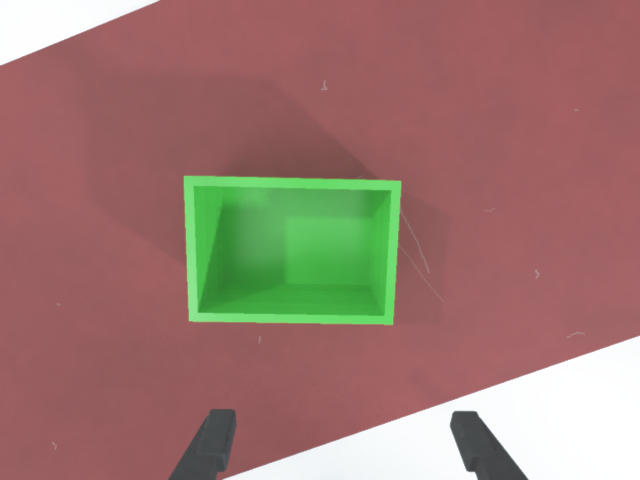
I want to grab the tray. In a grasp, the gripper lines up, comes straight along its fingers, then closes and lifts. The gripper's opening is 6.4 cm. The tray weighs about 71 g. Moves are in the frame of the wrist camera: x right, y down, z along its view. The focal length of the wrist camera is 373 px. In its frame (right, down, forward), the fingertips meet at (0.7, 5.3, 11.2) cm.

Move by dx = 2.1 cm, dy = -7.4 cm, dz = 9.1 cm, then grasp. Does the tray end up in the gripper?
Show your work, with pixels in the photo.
Open fingertips: (312, 200) and (430, 202)
Their height above the table: 1.4 cm
Way in: clear.
The fingers overlap it by 4.1 cm from their tips.
Width at the pads: 0.4 cm
Once gripped, the pads press on it head-on.
Weight: about 71 g
Center of mass: (295, 241)
The pads can hold that.
Answer: Yes
